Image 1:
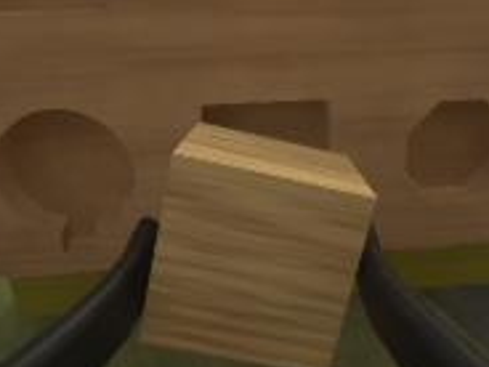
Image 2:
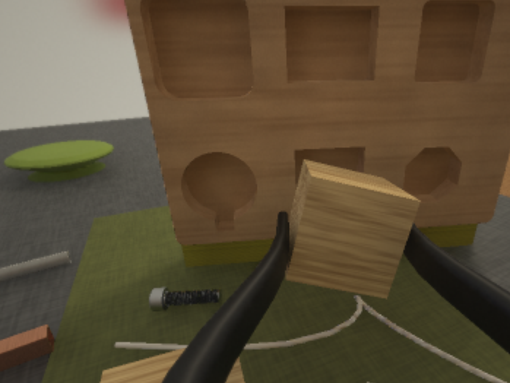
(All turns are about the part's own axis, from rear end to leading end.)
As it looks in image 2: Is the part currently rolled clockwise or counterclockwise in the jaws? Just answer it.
Clockwise
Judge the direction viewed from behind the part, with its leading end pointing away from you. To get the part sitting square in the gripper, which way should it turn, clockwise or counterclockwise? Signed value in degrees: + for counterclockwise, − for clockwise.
15
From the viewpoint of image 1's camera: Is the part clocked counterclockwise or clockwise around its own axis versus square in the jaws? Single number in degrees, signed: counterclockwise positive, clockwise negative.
-15
